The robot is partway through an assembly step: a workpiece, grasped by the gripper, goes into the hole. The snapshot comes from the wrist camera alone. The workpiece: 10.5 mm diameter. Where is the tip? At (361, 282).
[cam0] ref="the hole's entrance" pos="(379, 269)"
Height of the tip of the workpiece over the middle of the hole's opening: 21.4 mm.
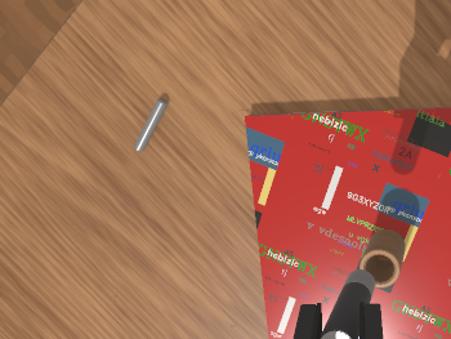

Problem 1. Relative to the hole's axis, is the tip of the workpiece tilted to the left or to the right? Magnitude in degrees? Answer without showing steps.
0°
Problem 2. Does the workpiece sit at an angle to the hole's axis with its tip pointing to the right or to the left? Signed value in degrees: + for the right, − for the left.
0
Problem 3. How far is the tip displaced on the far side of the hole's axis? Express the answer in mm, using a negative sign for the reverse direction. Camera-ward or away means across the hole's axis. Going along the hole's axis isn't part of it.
-1.8
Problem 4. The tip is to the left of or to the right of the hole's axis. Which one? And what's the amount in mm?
left, 4.8 mm
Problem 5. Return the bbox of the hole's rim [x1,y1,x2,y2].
[365, 255, 394, 282]
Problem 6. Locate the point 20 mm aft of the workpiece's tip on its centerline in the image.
(351, 307)
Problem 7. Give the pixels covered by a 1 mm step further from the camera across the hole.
2.3
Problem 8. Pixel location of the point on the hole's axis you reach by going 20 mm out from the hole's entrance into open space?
(372, 290)
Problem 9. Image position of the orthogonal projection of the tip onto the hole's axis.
(372, 291)
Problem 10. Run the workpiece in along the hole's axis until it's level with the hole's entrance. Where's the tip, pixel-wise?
(369, 261)
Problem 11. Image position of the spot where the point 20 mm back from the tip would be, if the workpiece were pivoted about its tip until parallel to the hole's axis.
(351, 307)
